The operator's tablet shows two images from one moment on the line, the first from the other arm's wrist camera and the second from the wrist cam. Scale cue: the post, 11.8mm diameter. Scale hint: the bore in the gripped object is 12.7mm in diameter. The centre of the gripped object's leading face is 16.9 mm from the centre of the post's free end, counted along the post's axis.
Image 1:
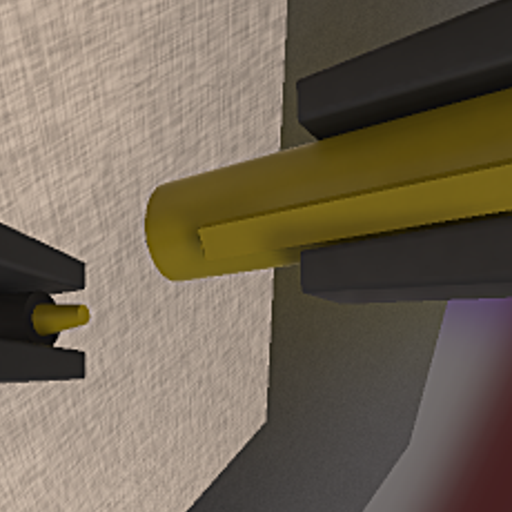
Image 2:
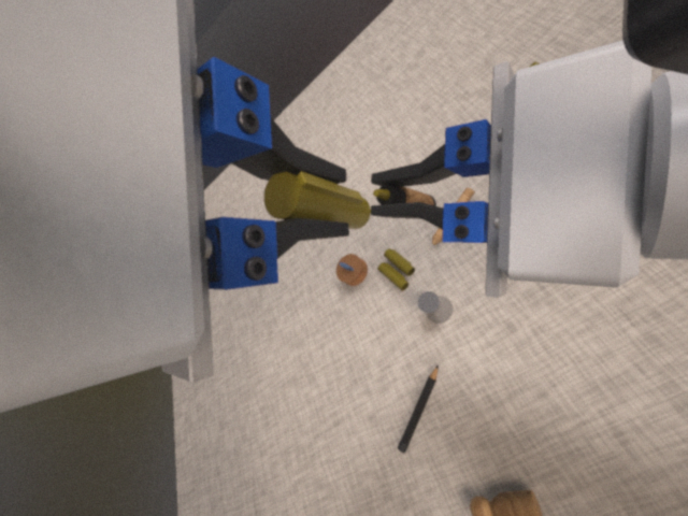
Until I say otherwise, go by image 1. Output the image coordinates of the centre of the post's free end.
(83, 314)

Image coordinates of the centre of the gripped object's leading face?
(171, 233)

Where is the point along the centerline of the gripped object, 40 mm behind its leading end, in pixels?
(458, 173)

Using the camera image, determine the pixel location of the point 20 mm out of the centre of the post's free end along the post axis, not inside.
(187, 300)

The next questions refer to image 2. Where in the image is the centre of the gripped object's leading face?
(356, 212)

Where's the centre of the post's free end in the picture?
(376, 192)

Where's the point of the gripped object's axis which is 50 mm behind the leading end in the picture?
(282, 195)

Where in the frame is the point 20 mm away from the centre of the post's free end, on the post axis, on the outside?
(353, 187)

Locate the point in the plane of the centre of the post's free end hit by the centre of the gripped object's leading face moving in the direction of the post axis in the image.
(374, 215)

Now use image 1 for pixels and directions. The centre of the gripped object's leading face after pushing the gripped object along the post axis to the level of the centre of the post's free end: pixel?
(86, 251)

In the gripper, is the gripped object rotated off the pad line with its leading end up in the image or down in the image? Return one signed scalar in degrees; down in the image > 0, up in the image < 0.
-1

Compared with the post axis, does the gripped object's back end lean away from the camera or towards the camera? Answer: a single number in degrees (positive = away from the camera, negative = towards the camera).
-5

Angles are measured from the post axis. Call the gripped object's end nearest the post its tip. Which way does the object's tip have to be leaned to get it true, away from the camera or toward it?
Toward

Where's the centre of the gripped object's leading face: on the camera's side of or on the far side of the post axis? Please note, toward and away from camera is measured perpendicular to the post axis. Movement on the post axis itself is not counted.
Far side

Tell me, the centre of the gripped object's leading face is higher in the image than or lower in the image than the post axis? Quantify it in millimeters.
Higher, 10.7 mm

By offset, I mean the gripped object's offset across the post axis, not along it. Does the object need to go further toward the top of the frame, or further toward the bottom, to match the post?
Further toward the bottom
